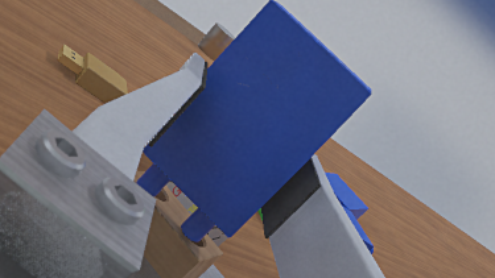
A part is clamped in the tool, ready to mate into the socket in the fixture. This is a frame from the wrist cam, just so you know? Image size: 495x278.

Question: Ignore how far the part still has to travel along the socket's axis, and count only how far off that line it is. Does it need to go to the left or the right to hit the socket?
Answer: right
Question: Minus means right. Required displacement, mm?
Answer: -2 mm
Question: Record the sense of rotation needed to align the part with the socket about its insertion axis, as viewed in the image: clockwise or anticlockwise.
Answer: clockwise
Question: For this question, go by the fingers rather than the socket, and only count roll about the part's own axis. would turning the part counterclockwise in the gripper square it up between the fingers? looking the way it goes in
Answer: yes
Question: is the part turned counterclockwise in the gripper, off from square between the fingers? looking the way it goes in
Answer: no
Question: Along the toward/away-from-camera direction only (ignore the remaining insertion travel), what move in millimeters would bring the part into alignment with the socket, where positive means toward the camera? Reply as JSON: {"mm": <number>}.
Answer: {"mm": -6}
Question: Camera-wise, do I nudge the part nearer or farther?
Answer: farther
